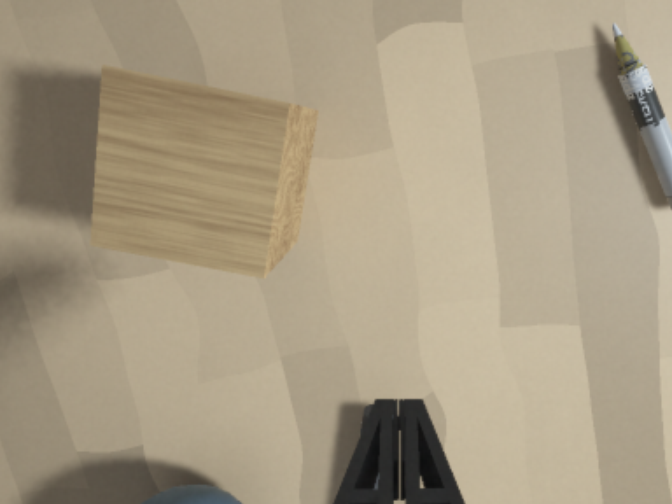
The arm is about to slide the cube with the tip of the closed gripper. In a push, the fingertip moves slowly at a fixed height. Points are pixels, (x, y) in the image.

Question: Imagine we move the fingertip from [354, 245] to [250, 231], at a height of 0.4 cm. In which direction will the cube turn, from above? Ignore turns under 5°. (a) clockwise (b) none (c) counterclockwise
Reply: a
